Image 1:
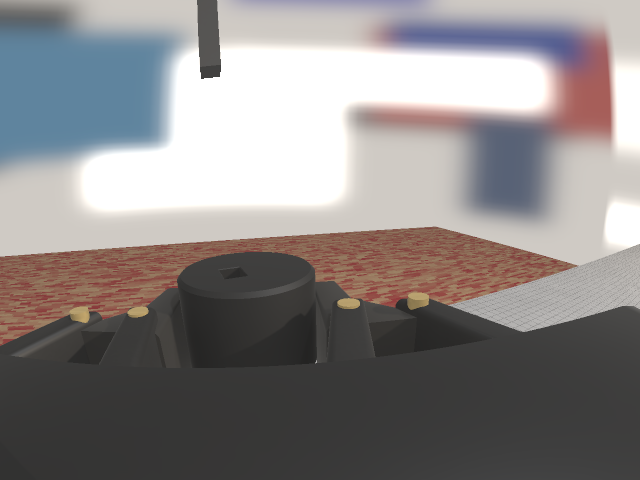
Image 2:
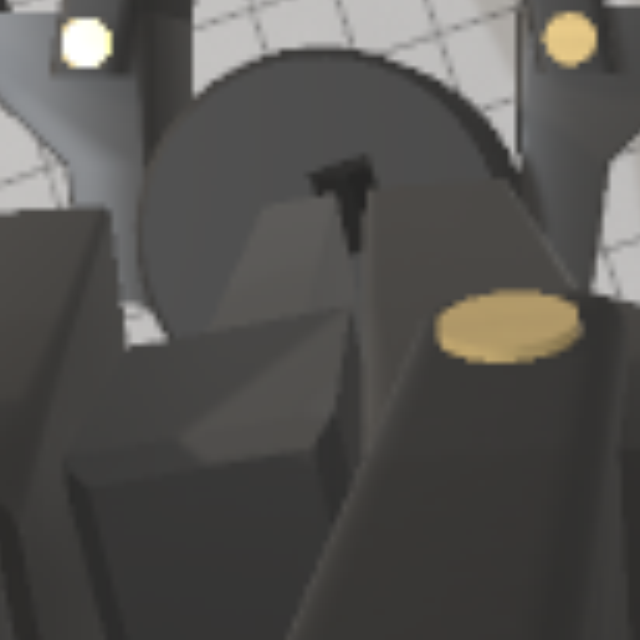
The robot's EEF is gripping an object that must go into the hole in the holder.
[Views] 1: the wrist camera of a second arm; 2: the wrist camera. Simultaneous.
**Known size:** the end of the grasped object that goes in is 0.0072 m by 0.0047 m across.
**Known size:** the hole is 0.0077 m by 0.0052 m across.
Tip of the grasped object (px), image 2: (311, 253)
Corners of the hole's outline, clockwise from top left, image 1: (218, 269), (239, 266), (247, 275), (224, 279)
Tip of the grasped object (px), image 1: (210, 72)

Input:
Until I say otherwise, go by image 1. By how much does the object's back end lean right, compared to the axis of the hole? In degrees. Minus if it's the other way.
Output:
-5

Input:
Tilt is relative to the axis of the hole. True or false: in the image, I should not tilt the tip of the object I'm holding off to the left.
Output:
False

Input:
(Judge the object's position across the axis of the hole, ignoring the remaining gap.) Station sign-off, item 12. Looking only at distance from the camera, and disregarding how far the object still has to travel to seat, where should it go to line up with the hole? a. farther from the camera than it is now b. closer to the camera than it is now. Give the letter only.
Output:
b

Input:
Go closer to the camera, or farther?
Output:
Closer.
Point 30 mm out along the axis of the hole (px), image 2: (297, 214)
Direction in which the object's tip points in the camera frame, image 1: [0.13, 0.99, 0.10]

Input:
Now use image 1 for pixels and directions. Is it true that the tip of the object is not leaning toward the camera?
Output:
No

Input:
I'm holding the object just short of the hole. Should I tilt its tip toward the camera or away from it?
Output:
Away from the camera.
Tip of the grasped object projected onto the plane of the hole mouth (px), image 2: (394, 231)
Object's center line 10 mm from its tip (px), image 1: (208, 35)
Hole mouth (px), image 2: (353, 206)
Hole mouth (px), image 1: (232, 272)
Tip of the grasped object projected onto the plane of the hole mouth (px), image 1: (218, 270)
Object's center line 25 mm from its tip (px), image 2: (289, 333)
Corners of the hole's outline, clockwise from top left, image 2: (310, 174), (366, 155), (396, 238), (340, 257)

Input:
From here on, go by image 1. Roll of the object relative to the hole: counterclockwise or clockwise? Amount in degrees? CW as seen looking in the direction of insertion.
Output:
9 degrees clockwise

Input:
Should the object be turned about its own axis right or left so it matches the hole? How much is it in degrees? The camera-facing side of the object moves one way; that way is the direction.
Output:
9 degrees right
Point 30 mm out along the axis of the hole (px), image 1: (225, 141)
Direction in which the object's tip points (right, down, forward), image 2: [-0.13, -0.04, 0.99]
